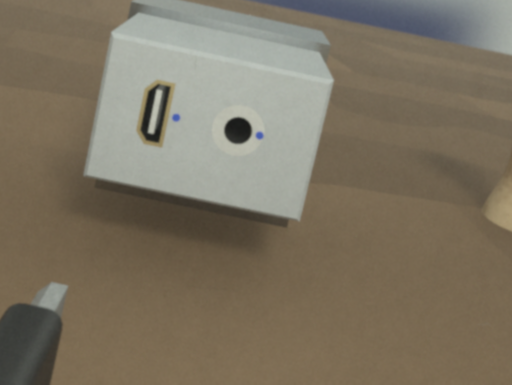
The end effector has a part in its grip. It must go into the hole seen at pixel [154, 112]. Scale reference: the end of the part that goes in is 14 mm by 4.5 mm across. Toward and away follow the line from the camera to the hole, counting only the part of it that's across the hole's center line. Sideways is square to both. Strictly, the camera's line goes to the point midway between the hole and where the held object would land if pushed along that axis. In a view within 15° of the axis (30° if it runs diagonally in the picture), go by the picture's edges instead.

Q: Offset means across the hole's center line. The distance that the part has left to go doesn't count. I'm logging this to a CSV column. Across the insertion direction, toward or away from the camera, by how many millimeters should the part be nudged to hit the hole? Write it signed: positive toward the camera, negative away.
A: 20

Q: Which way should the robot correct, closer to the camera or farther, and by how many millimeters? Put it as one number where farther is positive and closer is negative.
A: -20 mm

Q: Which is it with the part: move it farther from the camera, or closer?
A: Move it closer to the camera, 20 mm.
